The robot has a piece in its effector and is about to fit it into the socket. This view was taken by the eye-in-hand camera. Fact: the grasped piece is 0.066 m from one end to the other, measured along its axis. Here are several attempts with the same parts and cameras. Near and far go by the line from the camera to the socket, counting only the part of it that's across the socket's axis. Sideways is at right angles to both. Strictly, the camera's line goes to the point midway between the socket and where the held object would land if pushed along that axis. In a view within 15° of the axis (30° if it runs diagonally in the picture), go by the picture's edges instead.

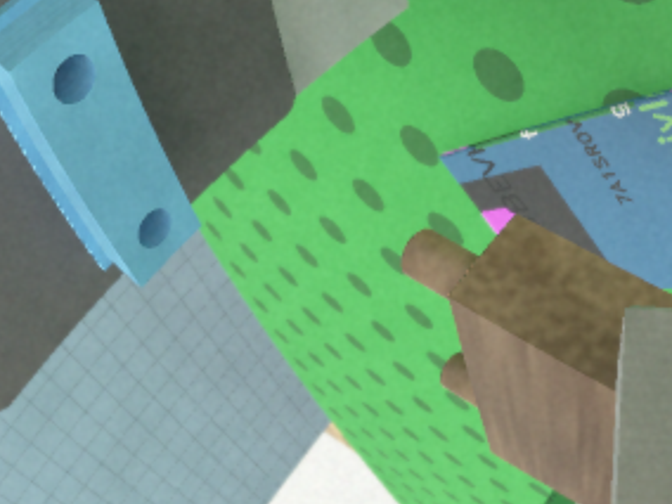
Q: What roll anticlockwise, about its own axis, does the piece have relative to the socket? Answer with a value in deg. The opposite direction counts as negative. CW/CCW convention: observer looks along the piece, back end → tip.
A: 2
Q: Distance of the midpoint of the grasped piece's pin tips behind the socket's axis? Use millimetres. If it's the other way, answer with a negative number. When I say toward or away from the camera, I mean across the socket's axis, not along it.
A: 20.0

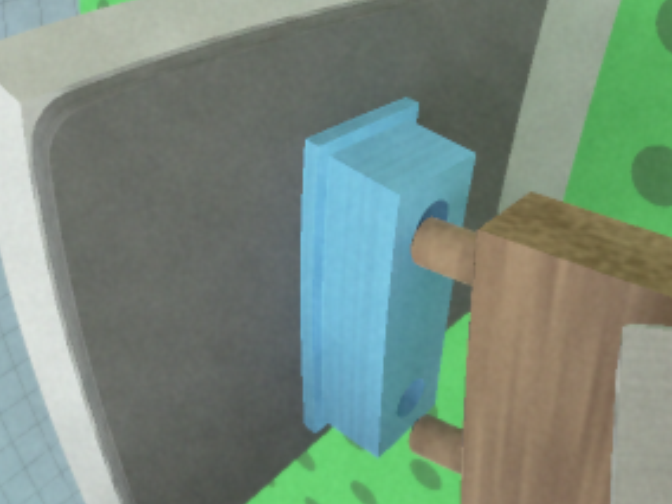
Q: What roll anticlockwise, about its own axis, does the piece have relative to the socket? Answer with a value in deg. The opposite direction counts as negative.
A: -3
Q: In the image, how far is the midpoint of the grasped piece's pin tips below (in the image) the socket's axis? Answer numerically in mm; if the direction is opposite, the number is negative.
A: 3.1
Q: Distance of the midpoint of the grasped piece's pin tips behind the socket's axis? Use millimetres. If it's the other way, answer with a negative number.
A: -2.3

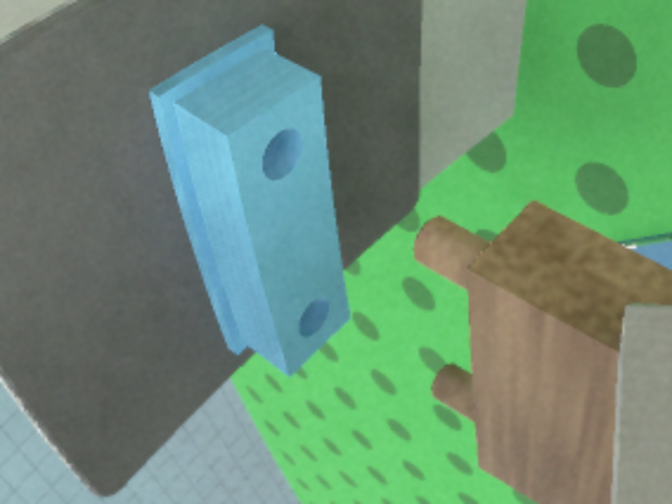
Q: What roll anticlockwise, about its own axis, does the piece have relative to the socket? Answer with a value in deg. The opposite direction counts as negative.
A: 3
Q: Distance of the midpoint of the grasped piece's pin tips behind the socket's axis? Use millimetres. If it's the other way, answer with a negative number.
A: 7.1

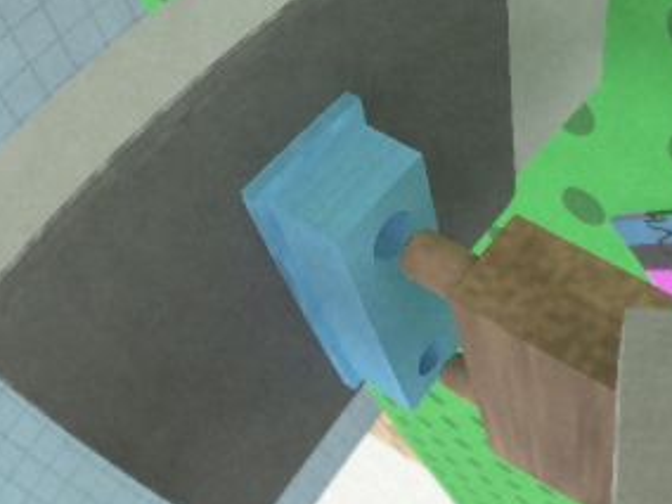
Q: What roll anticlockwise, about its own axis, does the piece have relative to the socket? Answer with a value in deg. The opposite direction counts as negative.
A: 0
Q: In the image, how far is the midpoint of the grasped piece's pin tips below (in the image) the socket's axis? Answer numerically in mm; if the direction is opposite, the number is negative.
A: 0.0
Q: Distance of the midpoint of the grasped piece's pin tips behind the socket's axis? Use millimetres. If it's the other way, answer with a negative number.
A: 0.0

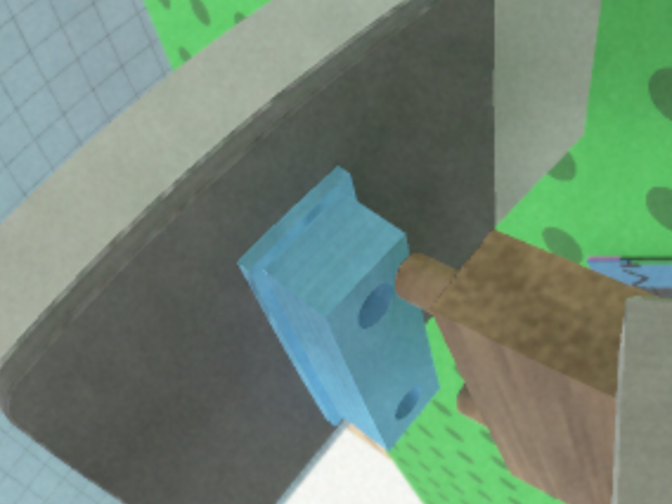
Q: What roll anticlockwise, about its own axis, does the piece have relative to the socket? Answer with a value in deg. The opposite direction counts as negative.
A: 2
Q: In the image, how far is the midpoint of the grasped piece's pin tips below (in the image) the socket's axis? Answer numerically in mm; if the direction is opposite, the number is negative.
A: -6.6
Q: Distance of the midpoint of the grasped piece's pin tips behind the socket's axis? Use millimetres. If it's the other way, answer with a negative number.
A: -4.3

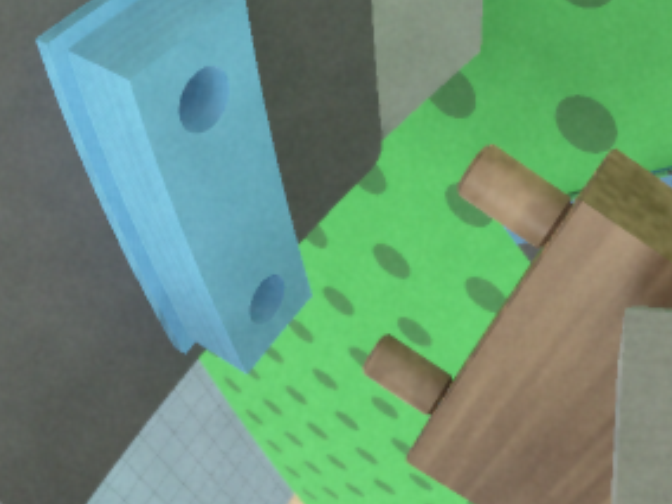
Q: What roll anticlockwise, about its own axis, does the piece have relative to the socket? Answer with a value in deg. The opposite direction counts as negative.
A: -17
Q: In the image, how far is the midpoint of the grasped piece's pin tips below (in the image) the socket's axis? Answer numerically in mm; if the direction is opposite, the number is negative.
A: -3.5
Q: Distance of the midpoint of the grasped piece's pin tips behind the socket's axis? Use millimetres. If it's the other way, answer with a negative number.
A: 9.6
